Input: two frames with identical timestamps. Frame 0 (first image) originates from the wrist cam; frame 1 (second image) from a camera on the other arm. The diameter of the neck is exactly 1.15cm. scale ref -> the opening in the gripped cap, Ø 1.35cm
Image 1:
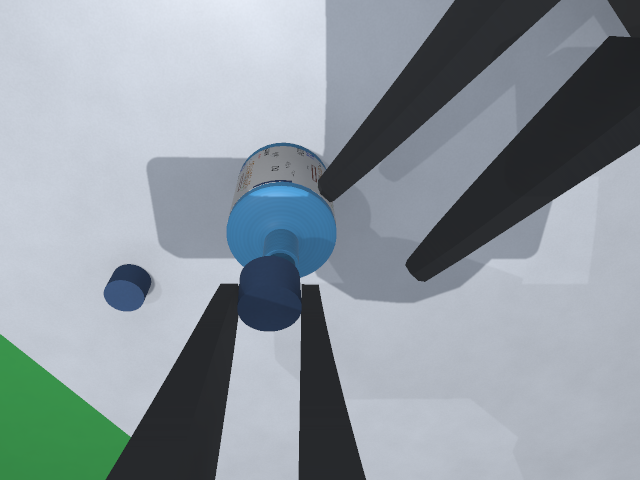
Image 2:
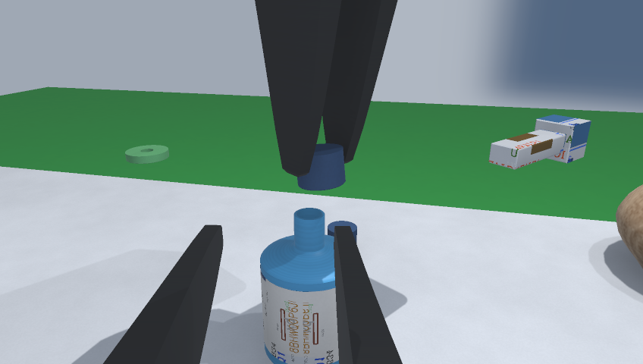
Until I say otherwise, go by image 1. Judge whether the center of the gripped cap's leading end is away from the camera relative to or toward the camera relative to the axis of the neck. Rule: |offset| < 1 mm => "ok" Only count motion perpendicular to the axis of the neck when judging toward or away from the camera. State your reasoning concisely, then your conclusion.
Image 1: leading end at (270, 278), neck at (280, 265)
Image 2: leading end at (321, 183), neck at (309, 213)
Let g be the gap along the axis, d the offset away from image 1's camera, and s the offset to the right in image 1
s ≈ -2.8 mm
In image 1 it looks 3.8 mm out along the axis: 0.56 g + 0.83 d + 0.01 s = 3.8
In image 2 it looks 10.9 mm out along the axis: 0.91 g + 0.32 d - 0.26 s = 10.9
Solving: g = 12.5 mm, d = -3.8 mm
=> Toward
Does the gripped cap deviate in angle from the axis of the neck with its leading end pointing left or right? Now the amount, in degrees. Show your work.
Leading end at (270, 278)
10 mm back along its center line: (269, 303)
If it were straight, that would be at (268, 300)
The difference has a component of 1.7 px right
At about 3.74 px/mm, that's 1.7 / 3.74 = 0.5 mm
Its rear end leans asin(0.5 / 10) = 3° that way, so its leading end points left
=> 3 degrees left
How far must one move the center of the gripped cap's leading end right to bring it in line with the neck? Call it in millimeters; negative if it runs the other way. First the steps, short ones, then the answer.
Leading end at (270, 278), neck at (280, 265)
Gap along the axis ≈ 12.5 mm
Pushed straight on, it lands at (271, 254)
Its miss has a component of 9.1 px left
Scale that way ≈ 3.24 px/mm
Offset = 9.1 / 3.24 = 2.8 mm
=> 2.8
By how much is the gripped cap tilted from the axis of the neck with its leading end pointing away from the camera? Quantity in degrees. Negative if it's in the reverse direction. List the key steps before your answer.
Leading end at (270, 278)
10 mm back along its center line: (269, 303)
If it were straight, that would be at (268, 300)
The difference has a component of 2.7 px away from the camera
At about 2.94 px/mm, that's 2.7 / 2.94 = 0.9 mm
Its rear end leans asin(0.9 / 10) = 5° that way, so its leading end points toward the camera
=> -5
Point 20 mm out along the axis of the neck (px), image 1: (278, 306)
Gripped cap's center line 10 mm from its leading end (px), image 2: (319, 156)
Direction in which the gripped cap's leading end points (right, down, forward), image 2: [0.09, 0.95, 0.31]
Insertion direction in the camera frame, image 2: [0.00, 0.94, 0.35]
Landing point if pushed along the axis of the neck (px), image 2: (321, 215)
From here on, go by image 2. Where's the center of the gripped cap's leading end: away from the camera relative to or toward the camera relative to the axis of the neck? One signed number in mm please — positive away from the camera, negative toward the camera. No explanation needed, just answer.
-1.2
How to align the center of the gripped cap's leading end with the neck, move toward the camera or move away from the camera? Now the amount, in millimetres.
1.2 mm away
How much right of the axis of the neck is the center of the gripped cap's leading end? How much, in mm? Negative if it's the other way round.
4.6
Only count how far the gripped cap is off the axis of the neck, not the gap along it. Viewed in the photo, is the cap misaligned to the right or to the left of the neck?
Right
